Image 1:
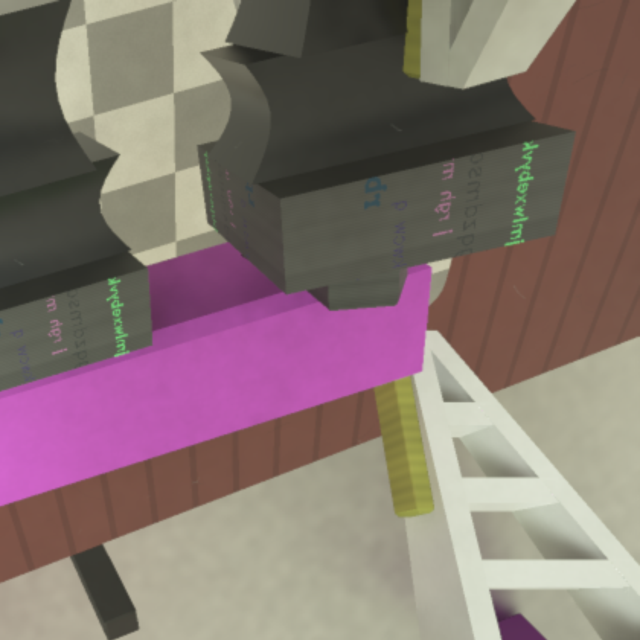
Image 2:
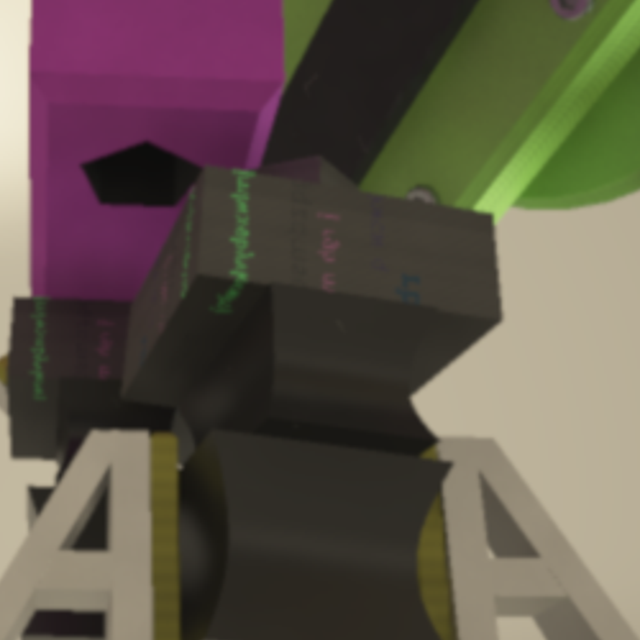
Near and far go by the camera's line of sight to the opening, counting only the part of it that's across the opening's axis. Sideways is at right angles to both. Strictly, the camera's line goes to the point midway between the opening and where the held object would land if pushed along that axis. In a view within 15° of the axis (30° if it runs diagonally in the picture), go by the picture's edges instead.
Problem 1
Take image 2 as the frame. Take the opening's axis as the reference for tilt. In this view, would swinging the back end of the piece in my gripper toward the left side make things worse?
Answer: Yes
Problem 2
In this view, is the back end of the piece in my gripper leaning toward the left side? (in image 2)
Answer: Yes
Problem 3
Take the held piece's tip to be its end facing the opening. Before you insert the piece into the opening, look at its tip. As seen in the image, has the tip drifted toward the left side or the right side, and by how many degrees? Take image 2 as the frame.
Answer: The right side, 2 degrees
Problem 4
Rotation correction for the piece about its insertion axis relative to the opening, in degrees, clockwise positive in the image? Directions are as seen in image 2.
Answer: -9
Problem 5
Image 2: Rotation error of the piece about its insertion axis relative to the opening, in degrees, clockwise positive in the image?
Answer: +9
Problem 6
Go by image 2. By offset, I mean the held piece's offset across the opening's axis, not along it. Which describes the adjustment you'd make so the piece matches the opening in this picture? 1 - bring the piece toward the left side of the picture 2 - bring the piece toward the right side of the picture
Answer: 1
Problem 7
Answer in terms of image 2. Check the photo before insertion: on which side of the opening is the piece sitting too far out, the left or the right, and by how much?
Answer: The right, 13 mm
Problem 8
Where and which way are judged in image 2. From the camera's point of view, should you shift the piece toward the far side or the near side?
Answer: The near side
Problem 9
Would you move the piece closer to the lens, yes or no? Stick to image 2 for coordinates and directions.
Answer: Yes
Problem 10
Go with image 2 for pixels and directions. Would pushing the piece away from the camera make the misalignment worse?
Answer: Yes
